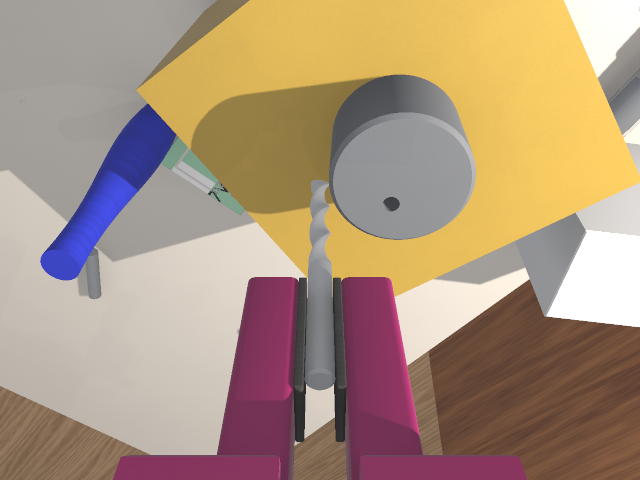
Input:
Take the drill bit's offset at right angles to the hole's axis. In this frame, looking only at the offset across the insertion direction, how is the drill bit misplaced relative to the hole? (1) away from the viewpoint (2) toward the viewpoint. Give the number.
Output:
2
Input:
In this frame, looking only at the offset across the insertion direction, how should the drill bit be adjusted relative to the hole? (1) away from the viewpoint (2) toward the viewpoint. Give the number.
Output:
1
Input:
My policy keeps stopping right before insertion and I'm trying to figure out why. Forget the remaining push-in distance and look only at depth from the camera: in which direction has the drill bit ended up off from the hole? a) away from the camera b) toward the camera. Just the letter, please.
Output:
b
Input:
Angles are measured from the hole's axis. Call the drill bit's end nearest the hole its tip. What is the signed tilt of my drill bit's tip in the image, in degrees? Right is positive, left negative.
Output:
-3°
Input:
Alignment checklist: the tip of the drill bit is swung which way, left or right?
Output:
left
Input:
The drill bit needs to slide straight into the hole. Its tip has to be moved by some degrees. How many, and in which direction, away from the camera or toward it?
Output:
4 degrees, toward the camera.
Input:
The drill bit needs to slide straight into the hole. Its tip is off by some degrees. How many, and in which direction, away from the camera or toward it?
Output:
4 degrees, away from the camera.
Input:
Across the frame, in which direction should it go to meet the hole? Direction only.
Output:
right
